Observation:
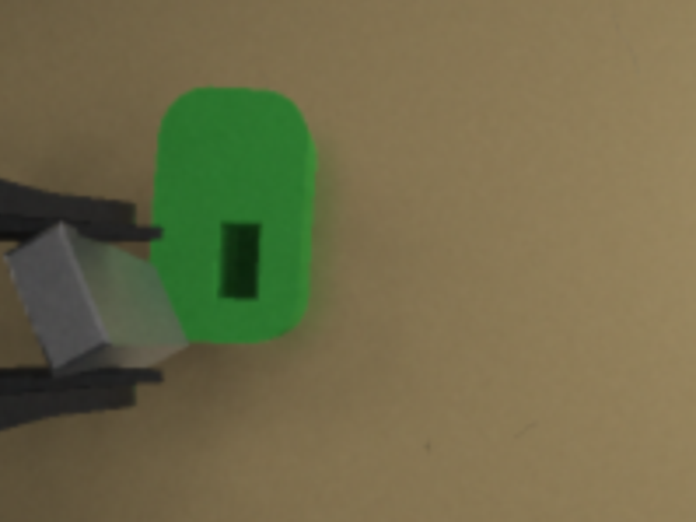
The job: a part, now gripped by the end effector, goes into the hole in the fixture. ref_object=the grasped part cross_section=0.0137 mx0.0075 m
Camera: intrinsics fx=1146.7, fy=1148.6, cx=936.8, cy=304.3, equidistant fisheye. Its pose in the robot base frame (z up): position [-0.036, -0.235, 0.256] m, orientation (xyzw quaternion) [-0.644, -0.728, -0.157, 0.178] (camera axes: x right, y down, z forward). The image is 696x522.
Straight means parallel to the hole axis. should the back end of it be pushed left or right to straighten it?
left

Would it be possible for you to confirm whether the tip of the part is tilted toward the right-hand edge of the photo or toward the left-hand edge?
It is tilted toward the left-hand edge.

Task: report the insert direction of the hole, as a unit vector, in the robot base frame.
[0.00, 0.00, -1.00]

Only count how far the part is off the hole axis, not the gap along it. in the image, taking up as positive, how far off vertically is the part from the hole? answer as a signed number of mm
-9.9 mm

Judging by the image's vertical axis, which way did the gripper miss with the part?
Down

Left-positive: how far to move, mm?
-9.4 mm

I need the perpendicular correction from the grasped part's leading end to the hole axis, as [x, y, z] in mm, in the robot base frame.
[-11.0, 8.1, 0.0]

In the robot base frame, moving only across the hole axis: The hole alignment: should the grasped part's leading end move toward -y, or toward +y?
+y

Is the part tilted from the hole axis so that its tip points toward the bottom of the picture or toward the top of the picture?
down

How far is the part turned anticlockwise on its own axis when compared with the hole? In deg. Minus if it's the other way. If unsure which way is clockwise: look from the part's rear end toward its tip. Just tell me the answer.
28

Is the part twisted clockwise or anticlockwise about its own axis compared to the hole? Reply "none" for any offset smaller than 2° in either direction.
anticlockwise

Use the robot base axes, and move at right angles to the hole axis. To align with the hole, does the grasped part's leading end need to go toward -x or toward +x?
-x

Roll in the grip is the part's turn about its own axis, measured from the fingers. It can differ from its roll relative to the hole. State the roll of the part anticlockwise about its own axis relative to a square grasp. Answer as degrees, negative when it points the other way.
26

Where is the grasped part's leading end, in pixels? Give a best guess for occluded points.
(152, 316)

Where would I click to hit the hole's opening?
(238, 261)

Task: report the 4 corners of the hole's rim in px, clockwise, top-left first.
(220, 222), (259, 224), (256, 299), (217, 298)

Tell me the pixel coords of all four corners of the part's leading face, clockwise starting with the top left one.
(119, 288), (153, 270), (185, 343), (151, 361)

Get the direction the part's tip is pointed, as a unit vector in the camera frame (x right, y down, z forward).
[-0.50, 0.04, 0.87]

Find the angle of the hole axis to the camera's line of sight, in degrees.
8°

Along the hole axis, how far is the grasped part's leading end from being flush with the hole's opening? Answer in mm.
Can't tell exactly from nearly end-on: about 28 to 52 mm. A side view would settle it.

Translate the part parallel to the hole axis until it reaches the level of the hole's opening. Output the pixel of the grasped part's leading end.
(191, 314)

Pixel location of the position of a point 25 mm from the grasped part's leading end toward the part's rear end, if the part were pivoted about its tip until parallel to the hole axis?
(117, 317)
